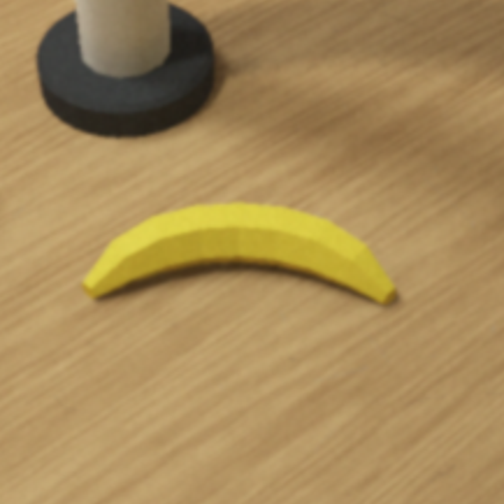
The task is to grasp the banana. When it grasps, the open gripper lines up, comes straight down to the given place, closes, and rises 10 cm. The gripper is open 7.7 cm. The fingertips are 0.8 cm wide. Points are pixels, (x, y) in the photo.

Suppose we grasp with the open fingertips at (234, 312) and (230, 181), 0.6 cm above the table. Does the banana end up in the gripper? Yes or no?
Yes
